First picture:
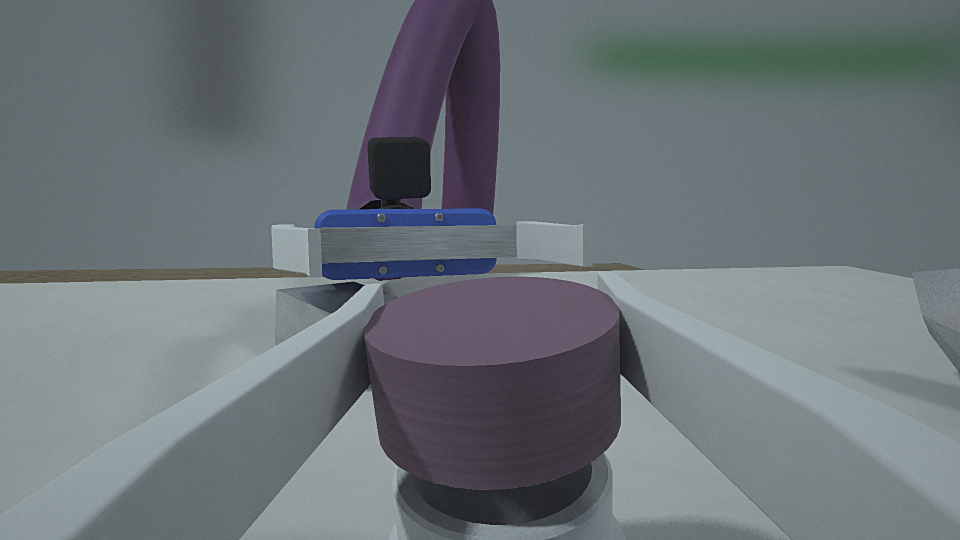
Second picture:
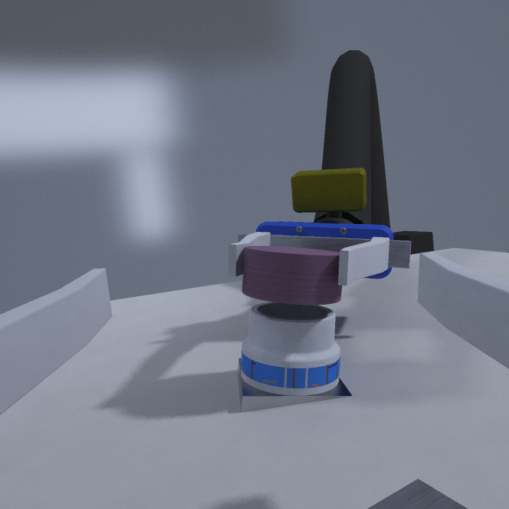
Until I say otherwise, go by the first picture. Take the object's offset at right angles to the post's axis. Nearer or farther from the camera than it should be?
farther
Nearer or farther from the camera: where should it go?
nearer
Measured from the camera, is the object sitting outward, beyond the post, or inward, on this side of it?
Outward
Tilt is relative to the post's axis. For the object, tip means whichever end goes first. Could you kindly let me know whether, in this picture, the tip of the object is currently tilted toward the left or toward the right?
The tip is tilted toward the right.
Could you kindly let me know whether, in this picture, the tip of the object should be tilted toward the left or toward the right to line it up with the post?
The tip should be tilted toward the left.
